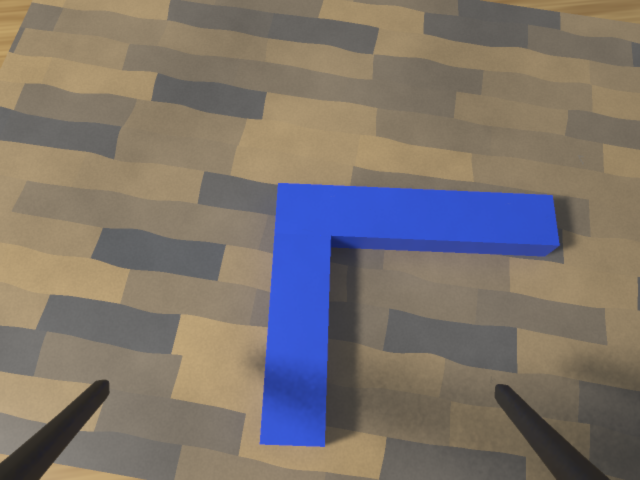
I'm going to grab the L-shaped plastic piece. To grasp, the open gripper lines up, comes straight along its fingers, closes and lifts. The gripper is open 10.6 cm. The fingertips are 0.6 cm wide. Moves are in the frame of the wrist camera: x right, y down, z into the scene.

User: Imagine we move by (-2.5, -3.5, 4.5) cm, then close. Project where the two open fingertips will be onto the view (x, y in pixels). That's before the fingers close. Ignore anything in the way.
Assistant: (91, 255) and (385, 260)

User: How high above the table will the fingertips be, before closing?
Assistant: 0.9 cm

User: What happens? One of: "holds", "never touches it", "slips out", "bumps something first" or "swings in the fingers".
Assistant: holds

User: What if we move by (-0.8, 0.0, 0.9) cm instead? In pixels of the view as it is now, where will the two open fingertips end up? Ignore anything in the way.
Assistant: (93, 379) and (456, 383)
